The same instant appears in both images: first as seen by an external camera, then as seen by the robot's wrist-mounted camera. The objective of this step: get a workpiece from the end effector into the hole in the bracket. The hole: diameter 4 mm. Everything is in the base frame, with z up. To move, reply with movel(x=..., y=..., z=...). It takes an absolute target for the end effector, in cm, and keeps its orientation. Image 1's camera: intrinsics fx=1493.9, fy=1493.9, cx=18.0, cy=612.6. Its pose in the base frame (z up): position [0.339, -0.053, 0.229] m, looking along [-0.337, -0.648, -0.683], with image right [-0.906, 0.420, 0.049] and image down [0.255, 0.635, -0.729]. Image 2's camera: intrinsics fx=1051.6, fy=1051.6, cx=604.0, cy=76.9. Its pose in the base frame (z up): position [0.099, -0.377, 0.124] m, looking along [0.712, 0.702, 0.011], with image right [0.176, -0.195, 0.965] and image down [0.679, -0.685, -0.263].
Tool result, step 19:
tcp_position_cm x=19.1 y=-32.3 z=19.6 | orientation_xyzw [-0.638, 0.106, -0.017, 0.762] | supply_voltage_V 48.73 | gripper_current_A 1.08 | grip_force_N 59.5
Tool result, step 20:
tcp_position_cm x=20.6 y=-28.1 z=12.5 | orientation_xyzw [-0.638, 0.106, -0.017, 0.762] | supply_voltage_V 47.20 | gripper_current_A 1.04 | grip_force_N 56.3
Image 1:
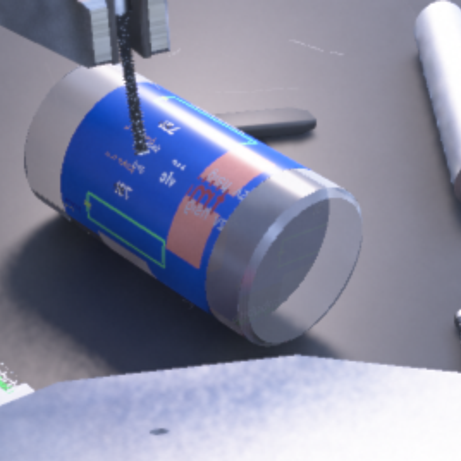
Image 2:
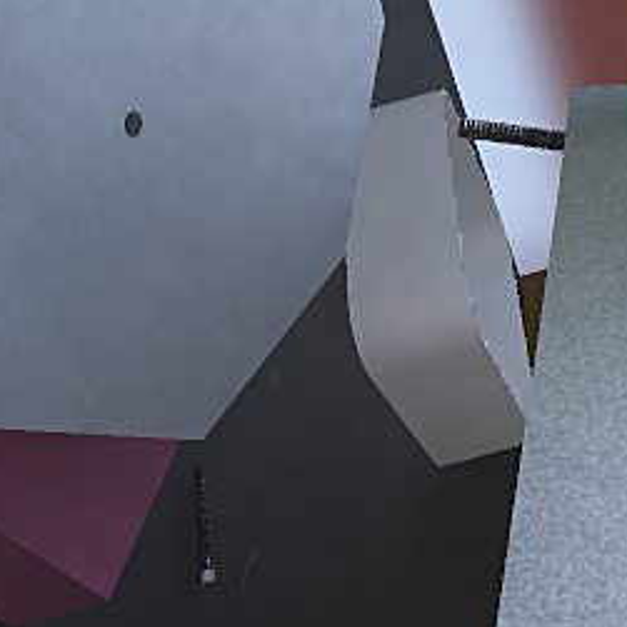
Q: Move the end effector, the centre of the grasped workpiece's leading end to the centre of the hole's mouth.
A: movel(x=20.7, y=-26.2, z=7.5)
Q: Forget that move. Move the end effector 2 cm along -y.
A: movel(x=20.6, y=-30.1, z=12.5)
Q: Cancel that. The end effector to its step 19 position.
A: movel(x=19.1, y=-32.3, z=19.6)
